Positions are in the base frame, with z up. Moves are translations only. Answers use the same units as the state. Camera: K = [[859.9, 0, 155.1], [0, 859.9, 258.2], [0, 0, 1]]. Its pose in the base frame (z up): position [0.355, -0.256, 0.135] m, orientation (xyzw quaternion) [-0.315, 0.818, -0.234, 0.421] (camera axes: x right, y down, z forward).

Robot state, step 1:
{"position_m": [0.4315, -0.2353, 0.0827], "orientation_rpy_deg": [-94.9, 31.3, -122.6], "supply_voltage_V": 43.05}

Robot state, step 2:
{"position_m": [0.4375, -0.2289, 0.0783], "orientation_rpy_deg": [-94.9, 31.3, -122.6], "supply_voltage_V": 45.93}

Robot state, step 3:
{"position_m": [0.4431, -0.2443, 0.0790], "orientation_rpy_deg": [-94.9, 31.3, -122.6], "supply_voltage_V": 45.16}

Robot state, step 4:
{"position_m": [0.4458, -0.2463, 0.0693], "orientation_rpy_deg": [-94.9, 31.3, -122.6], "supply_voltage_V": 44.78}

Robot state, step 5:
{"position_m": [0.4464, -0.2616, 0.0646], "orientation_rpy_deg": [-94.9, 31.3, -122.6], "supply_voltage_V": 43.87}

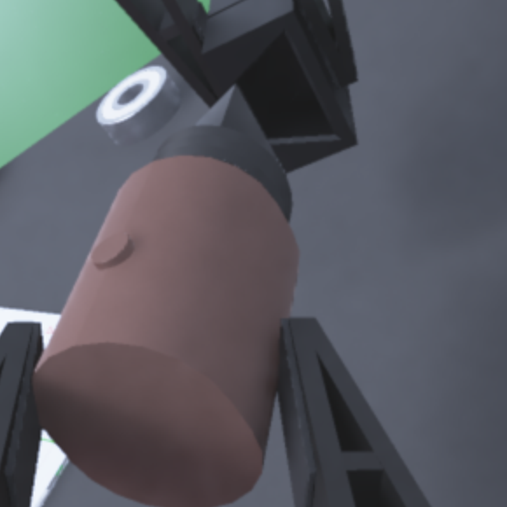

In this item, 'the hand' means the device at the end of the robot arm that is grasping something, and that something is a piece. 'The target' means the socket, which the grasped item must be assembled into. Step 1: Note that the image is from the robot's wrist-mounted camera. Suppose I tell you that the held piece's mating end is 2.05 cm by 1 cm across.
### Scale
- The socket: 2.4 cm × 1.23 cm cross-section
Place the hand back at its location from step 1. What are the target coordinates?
[0.4315, -0.2353, 0.0827]

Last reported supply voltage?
43.87 V

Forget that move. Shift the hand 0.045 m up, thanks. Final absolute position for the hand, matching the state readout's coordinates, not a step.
[0.4464, -0.2616, 0.1096]

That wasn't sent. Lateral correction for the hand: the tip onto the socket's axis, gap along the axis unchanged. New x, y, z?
[0.4424, -0.2663, 0.0593]
